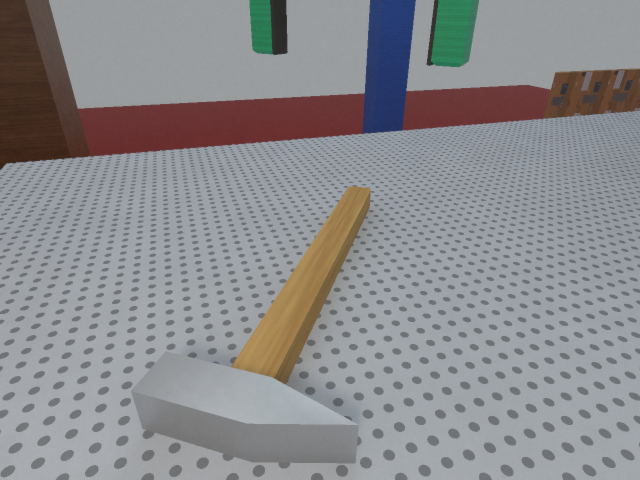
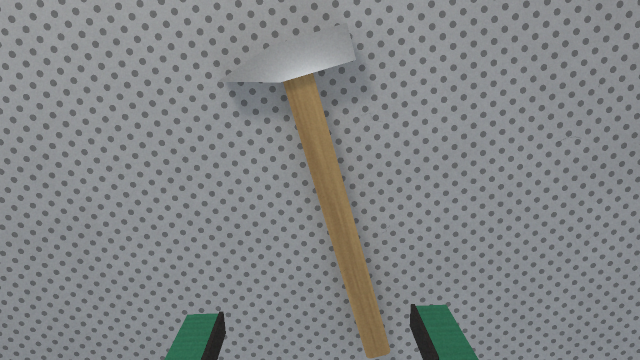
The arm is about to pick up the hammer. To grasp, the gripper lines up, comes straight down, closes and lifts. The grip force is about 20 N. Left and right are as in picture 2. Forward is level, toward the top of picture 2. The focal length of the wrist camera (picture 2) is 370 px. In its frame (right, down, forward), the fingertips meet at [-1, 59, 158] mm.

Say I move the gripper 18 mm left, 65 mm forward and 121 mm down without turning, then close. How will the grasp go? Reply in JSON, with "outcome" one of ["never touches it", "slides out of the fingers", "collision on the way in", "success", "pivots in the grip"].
{"outcome": "success"}

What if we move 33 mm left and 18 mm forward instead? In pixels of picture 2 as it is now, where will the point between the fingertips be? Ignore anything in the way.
[237, 283]

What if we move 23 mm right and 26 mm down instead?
[362, 284]

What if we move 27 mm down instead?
[316, 283]

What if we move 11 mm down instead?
[317, 302]

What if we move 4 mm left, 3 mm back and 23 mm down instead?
[309, 294]

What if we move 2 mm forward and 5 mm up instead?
[318, 322]

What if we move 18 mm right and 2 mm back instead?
[360, 322]

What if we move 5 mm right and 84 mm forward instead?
[330, 121]
